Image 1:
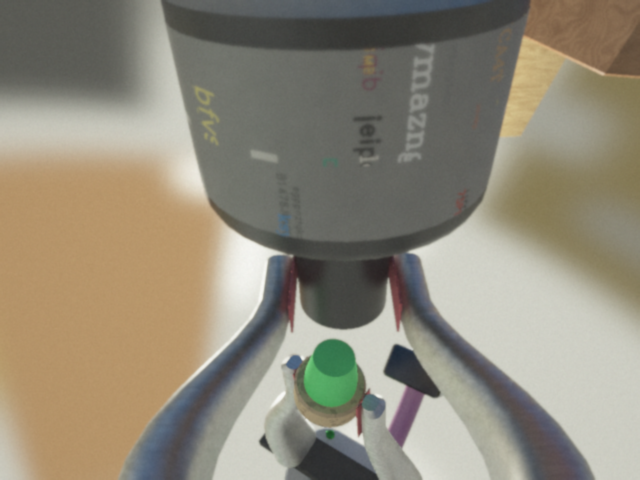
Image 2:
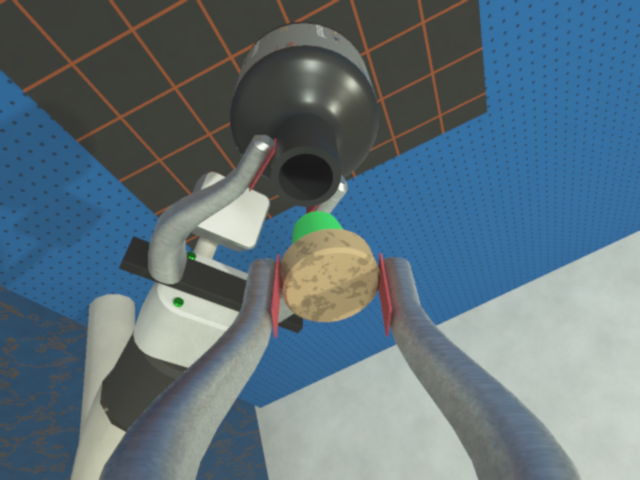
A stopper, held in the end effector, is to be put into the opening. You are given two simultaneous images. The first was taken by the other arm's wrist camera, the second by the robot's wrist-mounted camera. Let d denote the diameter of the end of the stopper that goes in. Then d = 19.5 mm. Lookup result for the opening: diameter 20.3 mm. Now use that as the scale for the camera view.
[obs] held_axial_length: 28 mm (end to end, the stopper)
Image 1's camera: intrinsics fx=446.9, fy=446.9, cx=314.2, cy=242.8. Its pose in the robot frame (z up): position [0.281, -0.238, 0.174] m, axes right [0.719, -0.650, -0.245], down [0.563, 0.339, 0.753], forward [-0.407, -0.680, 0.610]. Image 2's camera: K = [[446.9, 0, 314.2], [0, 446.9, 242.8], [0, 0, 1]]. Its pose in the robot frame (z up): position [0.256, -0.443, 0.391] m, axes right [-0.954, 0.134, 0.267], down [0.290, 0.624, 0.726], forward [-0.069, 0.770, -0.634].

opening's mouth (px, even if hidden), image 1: (342, 296)
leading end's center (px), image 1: (334, 357)
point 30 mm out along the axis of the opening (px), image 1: (342, 357)
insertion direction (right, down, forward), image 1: [-0.04, -0.78, -0.62]
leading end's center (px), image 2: (315, 231)
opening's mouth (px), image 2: (305, 178)
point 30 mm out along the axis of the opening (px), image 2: (306, 227)
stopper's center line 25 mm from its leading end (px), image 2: (331, 282)
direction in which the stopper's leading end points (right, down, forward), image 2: [-0.16, -0.60, 0.79]
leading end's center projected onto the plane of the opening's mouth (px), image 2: (313, 180)
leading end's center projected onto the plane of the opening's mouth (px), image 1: (332, 295)

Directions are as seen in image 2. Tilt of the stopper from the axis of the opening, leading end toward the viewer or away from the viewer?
away

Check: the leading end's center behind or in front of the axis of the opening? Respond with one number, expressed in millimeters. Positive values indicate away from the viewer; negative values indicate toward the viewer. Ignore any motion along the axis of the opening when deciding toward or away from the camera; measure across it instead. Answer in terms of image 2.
+1.0

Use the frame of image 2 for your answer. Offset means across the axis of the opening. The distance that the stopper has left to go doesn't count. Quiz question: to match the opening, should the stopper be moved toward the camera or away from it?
Toward it

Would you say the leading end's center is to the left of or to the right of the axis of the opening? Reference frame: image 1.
left

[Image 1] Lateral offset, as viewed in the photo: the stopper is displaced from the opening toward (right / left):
Left

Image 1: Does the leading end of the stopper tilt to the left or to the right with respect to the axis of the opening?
right

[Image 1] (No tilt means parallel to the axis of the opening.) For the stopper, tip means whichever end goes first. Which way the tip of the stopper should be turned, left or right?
It should be turned to the left.
